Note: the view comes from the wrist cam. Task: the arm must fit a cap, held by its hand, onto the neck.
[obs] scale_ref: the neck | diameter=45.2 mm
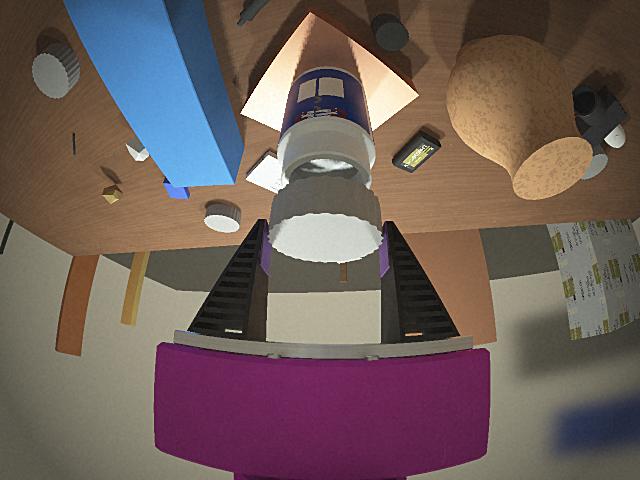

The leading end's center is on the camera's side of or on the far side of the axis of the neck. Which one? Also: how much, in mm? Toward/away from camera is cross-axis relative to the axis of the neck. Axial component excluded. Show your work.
Leading end at [325, 209], neck at [326, 184]
Gap along the axis ≈ 13.2 mm
Pushed straight on, it lands at [326, 187]
Its miss has a component of 3.0 px away from the camera
Scale that way ≈ 1.2 px/mm
Offset = 3.0 / 1.2 = 2.5 mm
So: 2.5 mm to the far side

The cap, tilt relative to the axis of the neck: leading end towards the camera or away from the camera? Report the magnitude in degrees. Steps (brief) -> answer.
If it were straight, the cap would be seen about 58° from end-on
It's seen about 58° from end-on
Its back end leans 58 - 58 = 0°
So: 0°

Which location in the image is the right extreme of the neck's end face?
[369, 185]

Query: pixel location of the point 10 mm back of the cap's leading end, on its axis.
[325, 228]

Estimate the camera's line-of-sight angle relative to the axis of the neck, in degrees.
53

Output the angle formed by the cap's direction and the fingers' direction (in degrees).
0

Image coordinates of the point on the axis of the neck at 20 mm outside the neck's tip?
[325, 219]

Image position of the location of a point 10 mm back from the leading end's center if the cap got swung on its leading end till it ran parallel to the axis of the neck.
[325, 228]

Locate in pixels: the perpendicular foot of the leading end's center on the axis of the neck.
[325, 206]

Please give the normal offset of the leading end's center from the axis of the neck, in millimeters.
2.5
